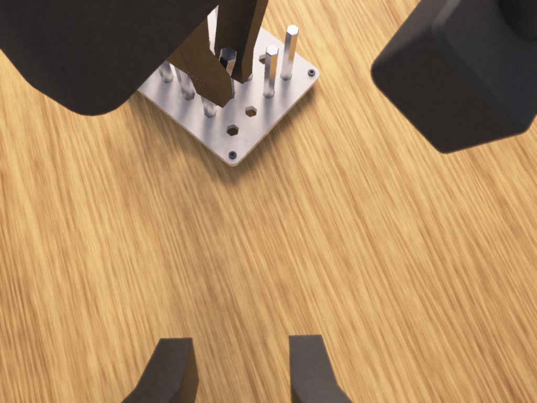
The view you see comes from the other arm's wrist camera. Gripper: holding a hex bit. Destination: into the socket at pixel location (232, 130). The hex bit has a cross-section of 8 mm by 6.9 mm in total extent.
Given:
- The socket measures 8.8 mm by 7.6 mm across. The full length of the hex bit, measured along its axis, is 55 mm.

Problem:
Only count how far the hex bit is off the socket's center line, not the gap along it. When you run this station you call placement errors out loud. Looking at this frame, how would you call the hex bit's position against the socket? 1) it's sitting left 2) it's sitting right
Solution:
1
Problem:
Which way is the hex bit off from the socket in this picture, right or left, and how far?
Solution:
Left, 8 mm
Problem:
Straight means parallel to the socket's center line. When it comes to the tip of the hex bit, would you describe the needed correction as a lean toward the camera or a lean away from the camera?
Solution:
Toward
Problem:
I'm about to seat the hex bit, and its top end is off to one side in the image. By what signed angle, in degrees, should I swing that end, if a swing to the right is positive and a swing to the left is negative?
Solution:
-9°
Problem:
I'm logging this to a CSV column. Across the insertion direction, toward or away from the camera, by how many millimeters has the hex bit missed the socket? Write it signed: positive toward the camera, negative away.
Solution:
-4
